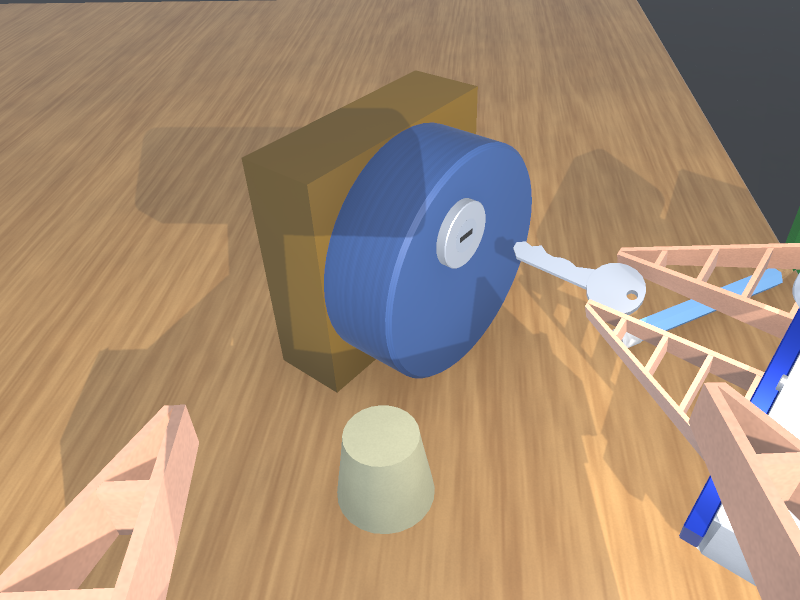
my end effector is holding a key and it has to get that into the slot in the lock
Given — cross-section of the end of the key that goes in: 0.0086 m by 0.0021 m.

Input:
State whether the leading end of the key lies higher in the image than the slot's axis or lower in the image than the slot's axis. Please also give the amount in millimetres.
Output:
3.2 mm higher
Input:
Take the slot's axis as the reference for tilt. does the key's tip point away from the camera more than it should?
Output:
no
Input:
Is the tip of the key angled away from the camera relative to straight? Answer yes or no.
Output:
no
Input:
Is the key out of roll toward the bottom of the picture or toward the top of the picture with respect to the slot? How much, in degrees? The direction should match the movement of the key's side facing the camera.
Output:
27° down
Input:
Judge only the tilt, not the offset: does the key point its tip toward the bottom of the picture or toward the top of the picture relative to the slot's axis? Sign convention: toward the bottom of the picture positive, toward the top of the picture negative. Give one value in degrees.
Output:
-2
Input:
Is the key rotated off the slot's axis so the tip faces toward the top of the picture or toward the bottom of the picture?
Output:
up
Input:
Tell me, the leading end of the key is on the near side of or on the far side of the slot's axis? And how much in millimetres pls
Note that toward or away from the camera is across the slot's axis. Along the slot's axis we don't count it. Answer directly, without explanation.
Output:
3.8 mm to the far side
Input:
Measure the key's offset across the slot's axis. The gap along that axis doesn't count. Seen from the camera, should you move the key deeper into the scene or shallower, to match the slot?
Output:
Shallower
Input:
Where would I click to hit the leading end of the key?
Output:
(515, 246)
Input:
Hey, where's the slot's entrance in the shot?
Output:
(466, 235)
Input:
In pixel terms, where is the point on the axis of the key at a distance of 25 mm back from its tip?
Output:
(573, 271)
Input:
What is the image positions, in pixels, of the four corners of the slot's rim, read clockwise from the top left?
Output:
(459, 238), (472, 227), (472, 233), (459, 243)
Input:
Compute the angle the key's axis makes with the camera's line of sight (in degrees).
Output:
74
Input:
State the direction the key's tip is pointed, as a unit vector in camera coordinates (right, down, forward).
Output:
[-0.82, -0.42, 0.39]
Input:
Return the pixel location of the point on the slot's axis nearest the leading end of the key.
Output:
(508, 252)
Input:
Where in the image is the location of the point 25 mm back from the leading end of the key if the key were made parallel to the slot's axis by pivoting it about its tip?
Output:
(572, 268)
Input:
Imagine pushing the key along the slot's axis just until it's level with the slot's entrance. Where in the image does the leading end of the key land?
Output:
(473, 229)
